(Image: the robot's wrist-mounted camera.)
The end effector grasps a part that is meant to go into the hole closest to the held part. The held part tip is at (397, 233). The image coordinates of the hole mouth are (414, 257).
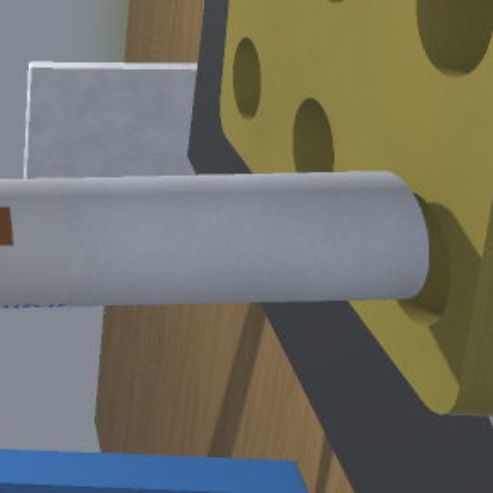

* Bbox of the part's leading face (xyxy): [367, 177, 430, 292]
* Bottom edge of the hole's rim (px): (422, 325)
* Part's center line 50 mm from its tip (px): (127, 239)

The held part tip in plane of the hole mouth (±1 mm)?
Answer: No
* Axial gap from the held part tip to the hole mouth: 4 mm
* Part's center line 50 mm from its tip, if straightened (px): (123, 227)
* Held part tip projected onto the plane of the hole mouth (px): (419, 234)

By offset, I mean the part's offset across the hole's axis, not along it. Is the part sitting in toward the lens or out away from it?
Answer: in

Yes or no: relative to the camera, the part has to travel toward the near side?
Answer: No

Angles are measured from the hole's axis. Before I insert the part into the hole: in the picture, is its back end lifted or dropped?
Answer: Dropped

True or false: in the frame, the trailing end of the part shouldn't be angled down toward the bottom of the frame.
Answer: True

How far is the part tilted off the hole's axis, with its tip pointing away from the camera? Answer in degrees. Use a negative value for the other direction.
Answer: 3

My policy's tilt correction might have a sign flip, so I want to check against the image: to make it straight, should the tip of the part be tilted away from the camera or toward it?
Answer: The tip should be tilted toward the camera.
